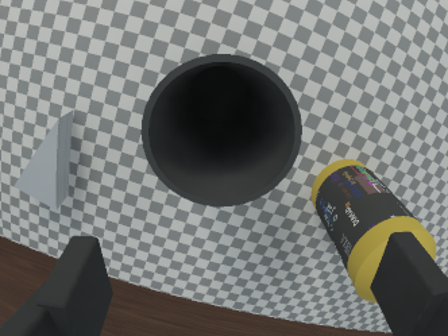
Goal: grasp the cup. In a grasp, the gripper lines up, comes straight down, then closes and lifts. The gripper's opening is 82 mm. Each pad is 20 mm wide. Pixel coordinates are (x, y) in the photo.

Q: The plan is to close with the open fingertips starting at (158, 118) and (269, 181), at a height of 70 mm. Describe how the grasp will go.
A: A finger hits the cup on the way in.
